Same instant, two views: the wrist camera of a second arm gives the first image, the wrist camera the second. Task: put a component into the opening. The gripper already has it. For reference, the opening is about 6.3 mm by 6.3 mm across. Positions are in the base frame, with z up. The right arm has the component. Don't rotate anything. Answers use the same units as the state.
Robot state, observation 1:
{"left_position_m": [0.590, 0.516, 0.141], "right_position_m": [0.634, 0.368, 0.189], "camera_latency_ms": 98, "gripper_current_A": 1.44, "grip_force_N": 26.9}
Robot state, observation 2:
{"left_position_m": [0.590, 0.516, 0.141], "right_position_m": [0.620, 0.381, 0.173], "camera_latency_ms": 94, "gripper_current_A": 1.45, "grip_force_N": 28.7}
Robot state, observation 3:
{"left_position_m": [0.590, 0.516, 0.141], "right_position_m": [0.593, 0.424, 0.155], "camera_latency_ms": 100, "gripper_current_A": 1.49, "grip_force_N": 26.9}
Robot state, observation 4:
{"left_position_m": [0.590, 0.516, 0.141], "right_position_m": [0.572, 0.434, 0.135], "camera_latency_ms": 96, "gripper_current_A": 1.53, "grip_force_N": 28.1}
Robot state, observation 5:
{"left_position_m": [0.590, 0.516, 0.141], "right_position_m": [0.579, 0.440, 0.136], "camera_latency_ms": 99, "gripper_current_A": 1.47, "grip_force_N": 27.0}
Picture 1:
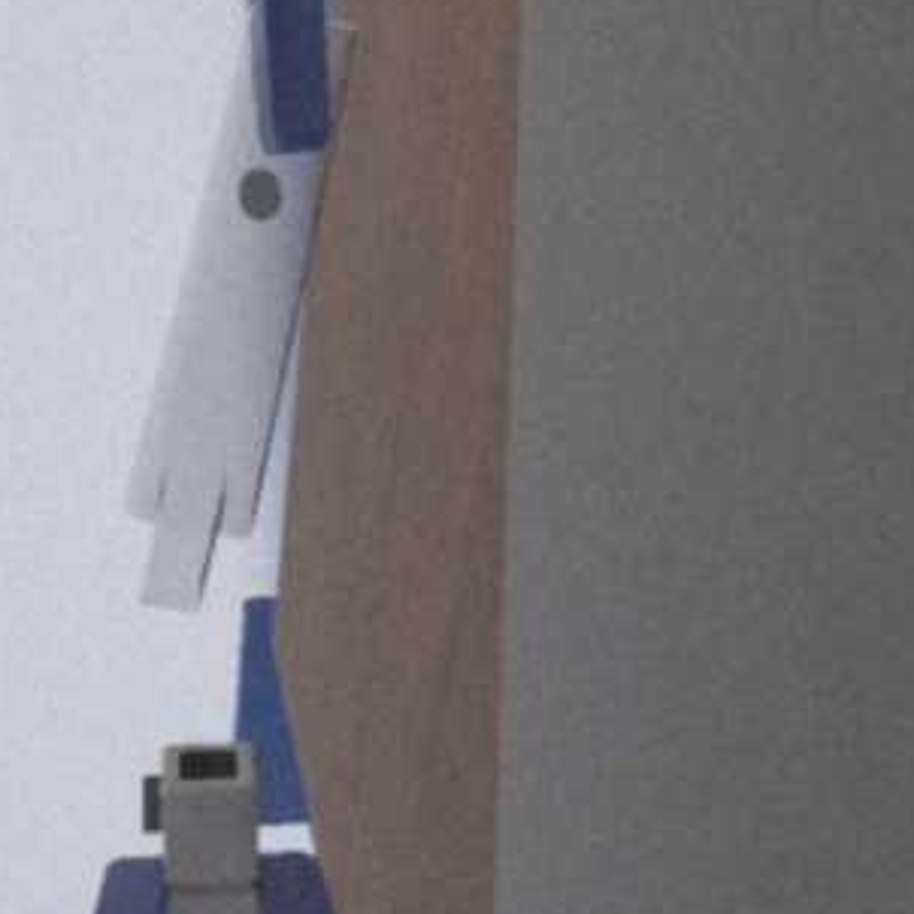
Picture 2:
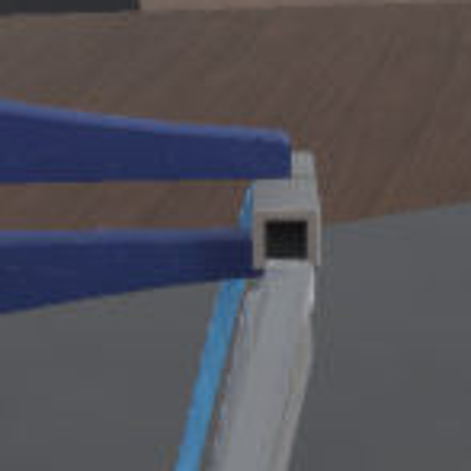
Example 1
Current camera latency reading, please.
99 ms
